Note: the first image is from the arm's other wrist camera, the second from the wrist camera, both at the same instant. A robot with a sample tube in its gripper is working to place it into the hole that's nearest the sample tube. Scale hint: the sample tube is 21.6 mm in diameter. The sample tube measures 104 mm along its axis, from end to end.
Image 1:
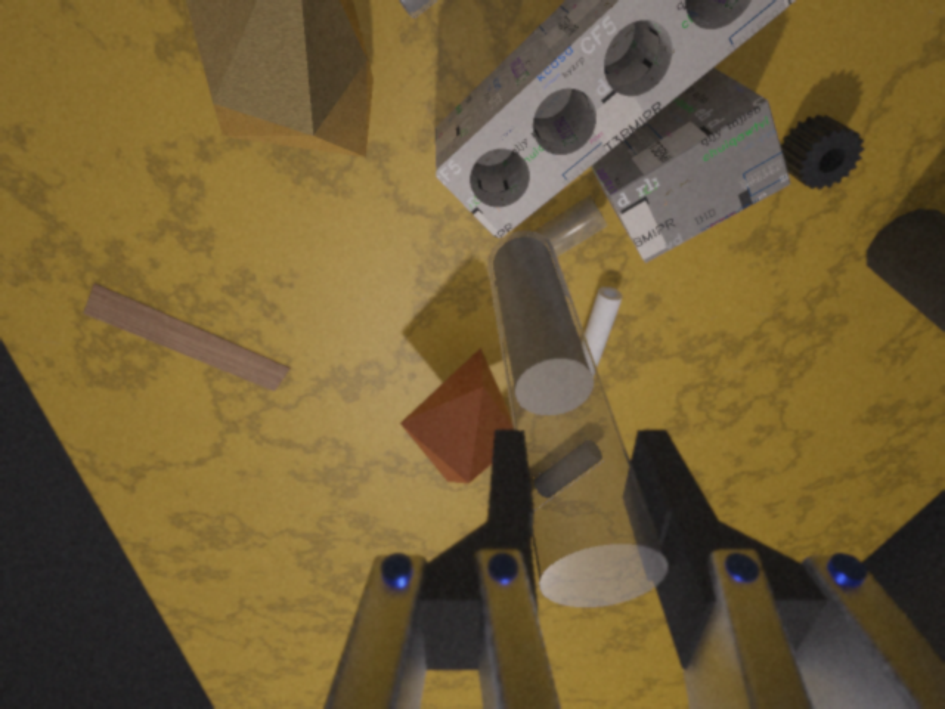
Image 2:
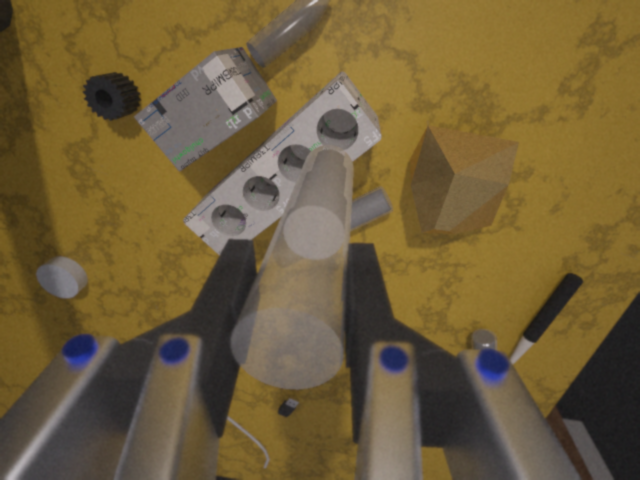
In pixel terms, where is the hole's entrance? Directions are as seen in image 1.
(499, 179)

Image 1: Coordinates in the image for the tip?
(521, 260)

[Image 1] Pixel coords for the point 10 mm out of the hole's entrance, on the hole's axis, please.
(502, 189)

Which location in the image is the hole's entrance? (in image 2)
(337, 130)

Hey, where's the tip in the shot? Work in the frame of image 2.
(328, 168)

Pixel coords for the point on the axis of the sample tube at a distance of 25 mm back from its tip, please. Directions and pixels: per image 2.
(323, 191)

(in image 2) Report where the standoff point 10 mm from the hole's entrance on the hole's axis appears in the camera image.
(336, 134)

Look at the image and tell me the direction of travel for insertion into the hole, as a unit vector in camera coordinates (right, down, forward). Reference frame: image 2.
[0.10, -0.50, 0.86]

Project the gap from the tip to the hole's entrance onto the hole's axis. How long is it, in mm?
65.4 mm

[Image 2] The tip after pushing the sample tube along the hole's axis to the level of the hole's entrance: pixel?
(337, 131)

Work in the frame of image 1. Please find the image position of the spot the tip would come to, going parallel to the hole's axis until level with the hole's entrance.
(499, 177)
